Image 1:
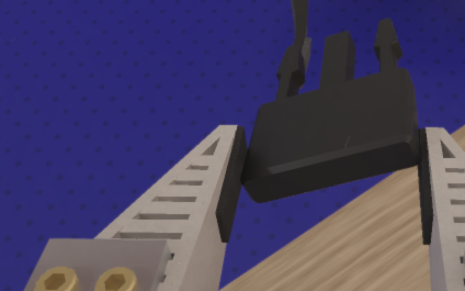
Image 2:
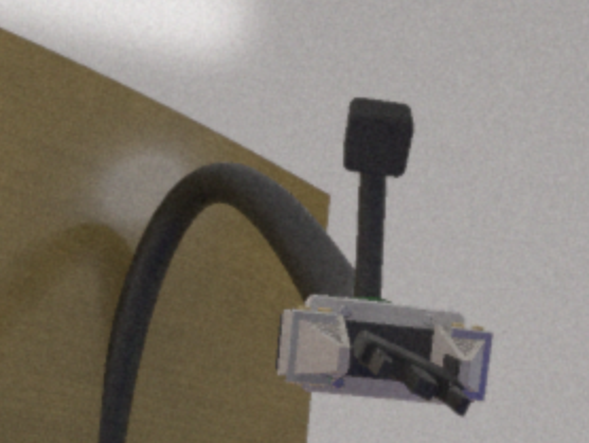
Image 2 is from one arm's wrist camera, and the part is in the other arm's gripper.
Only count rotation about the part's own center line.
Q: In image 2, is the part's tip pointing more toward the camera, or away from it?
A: Toward
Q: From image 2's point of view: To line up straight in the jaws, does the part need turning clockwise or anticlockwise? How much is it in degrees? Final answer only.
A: 19° anticlockwise
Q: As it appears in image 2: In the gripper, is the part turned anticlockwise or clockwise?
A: Clockwise
